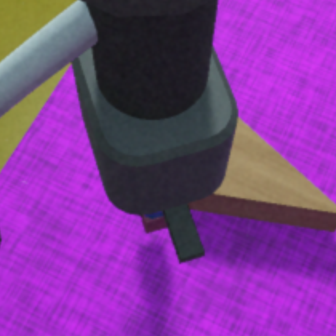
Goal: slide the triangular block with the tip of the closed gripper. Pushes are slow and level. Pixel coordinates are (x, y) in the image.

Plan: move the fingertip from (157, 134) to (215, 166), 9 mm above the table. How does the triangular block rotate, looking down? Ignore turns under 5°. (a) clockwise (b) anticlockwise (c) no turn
c
